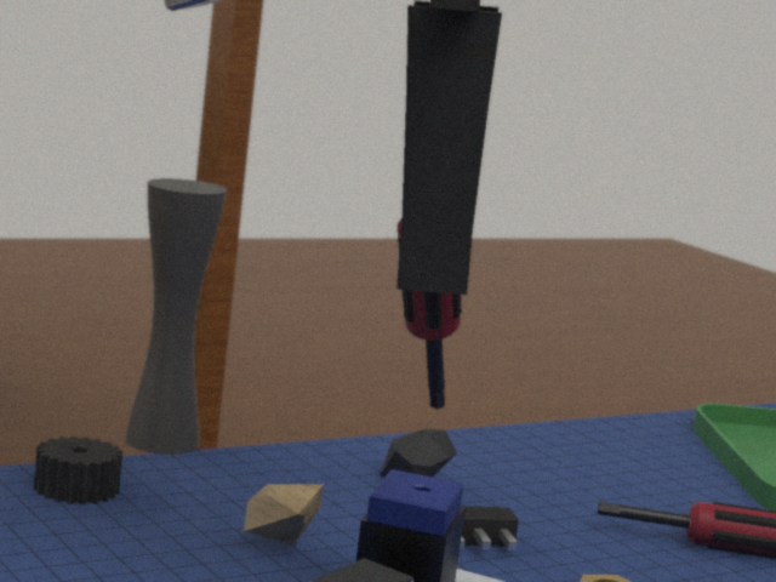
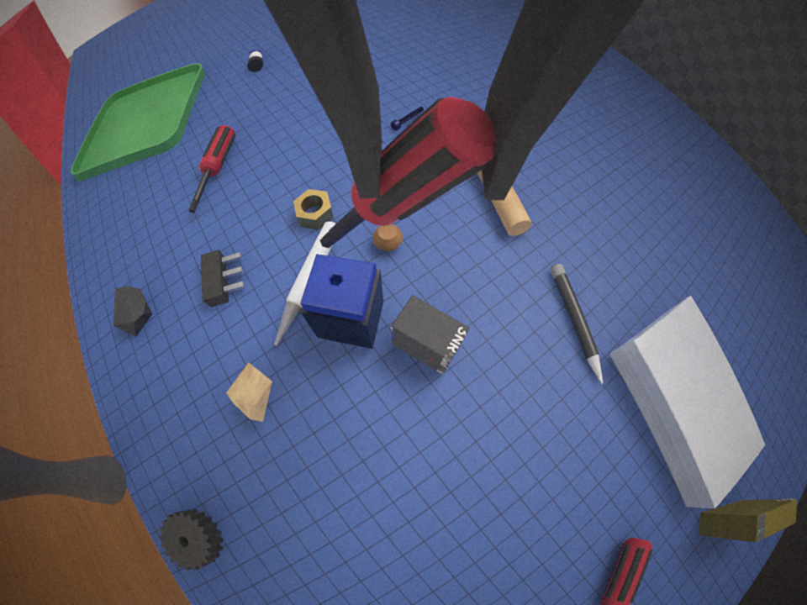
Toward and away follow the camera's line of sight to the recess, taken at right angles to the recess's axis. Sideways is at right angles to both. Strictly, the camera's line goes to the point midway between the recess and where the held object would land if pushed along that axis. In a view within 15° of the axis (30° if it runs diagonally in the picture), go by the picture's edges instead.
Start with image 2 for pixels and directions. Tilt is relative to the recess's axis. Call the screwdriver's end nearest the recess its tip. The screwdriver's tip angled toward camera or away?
away

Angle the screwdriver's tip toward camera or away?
toward

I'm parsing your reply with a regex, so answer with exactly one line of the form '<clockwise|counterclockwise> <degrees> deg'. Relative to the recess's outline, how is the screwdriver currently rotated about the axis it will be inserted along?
counterclockwise 11.0 deg

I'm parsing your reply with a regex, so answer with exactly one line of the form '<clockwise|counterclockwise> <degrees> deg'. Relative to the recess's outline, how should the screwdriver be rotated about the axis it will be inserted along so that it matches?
clockwise 11.0 deg

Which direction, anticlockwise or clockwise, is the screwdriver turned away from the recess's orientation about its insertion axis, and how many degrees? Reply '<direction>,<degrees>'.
anticlockwise,11.0

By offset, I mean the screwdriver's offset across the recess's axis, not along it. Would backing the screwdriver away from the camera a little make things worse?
Yes

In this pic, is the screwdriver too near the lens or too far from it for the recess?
Too far

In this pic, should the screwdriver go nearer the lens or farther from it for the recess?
Nearer

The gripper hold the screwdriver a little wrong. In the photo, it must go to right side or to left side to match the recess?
Left side

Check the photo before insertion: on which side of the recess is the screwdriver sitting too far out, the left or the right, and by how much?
The right, 0.9 mm

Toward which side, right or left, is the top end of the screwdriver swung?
right
